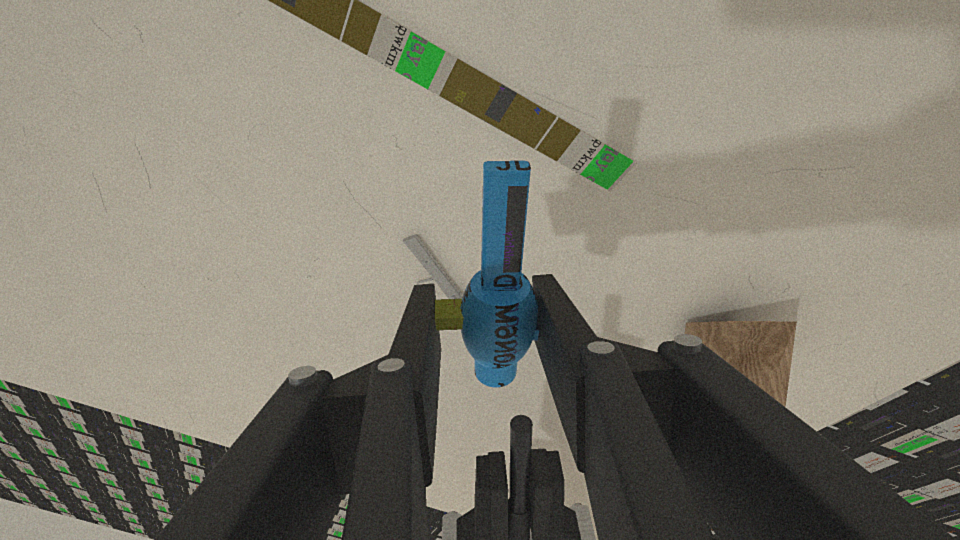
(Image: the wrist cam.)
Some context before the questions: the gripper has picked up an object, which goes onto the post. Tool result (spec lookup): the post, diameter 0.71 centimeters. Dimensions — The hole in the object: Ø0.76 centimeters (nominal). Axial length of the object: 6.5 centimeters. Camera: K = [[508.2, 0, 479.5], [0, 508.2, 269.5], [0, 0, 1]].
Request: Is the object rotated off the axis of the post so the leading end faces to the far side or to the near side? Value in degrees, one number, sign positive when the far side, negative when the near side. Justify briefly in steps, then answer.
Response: Leading end at (495, 370)
50 mm back along its center line: (503, 226)
If it were straight, that would be at (492, 219)
The difference has a component of 6.9 px to the near side
At about 2.34 px/mm, that's 6.9 / 2.34 = 2.9 mm
Its tail end leans asin(2.9 / 50) = 3° that way, so its leading end points to the far side
Final answer: 3
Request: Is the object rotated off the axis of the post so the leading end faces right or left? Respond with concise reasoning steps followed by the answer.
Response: Leading end at (495, 370)
50 mm back along its center line: (503, 226)
If it were straight, that would be at (492, 219)
The difference has a component of 11.1 px right
At about 4.48 px/mm, that's 11.1 / 4.48 = 2.5 mm
Its tail end leans asin(2.5 / 50) = 3° that way, so its leading end points left
Final answer: Left
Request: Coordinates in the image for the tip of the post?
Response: (521, 424)
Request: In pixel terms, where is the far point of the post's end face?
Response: (521, 414)
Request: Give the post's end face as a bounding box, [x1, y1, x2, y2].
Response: [510, 414, 532, 433]
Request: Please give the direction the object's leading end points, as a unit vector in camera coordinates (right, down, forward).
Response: [-0.02, 0.76, 0.64]
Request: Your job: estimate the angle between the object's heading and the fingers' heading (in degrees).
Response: 68
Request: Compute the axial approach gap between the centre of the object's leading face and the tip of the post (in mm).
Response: 24.0
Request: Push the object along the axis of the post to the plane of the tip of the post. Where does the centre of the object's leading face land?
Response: (496, 423)
